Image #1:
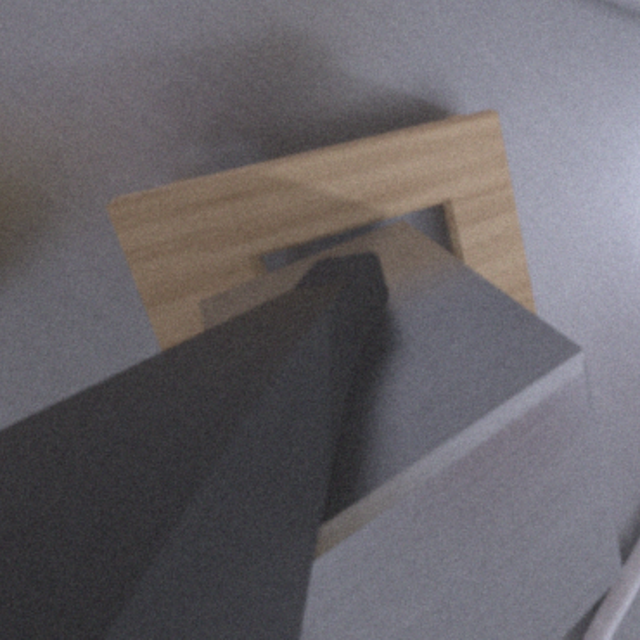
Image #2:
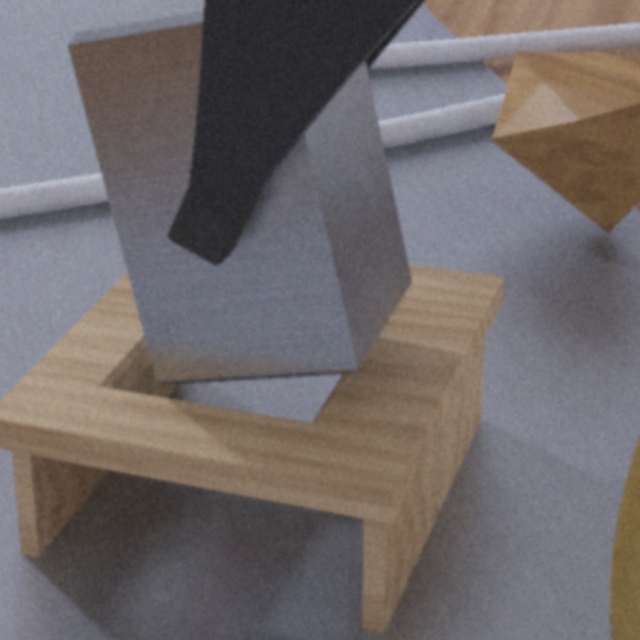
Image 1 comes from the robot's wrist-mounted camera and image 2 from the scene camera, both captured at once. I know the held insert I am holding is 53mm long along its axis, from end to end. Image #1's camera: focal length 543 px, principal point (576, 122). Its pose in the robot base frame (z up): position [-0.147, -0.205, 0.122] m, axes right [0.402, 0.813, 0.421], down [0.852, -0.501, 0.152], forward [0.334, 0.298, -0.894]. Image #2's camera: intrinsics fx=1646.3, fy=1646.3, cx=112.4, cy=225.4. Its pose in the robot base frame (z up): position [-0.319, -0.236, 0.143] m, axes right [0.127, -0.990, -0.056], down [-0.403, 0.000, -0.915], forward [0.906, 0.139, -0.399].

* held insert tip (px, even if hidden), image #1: (334, 334)
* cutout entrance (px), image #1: (378, 308)
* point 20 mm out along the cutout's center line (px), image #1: (391, 371)
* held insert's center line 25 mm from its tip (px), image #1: (385, 415)
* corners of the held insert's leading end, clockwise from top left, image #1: (210, 301), (395, 226), (431, 360), (268, 452)
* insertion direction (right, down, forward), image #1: [-0.42, -0.15, 0.89]
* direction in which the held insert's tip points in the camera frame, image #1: [-0.61, -0.12, 0.78]
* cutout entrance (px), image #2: (243, 352)
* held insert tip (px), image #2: (289, 338)
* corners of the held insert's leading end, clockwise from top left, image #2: (234, 307), (404, 293), (353, 373), (169, 385)
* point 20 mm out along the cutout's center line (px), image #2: (239, 230)
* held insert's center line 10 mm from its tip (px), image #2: (274, 275)
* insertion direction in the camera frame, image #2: [0.06, 0.92, 0.40]
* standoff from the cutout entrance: 3.7 mm
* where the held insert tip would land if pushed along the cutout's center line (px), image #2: (289, 360)
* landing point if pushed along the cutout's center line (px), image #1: (334, 323)
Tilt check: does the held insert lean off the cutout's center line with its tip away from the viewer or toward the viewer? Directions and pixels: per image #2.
toward
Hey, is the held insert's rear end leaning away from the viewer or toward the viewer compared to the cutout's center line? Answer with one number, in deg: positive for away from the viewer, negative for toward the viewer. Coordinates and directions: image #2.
6
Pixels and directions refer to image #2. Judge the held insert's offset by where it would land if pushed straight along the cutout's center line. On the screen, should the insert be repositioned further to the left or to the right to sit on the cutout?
It should be repositioned further to the left.
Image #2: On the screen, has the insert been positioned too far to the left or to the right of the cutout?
It has been positioned too far to the right.
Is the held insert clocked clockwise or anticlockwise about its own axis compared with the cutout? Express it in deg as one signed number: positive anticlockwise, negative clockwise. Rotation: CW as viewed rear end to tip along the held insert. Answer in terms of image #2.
1
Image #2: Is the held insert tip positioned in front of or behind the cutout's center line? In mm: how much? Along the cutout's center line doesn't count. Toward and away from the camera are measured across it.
2.7 mm in front
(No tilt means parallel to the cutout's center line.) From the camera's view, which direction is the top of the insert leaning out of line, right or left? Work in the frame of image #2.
Left
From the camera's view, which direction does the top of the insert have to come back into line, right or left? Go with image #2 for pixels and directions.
Right
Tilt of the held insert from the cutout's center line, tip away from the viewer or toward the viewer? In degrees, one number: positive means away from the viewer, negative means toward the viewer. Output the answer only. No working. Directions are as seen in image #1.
0
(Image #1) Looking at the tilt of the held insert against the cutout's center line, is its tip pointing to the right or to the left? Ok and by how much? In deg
13° left
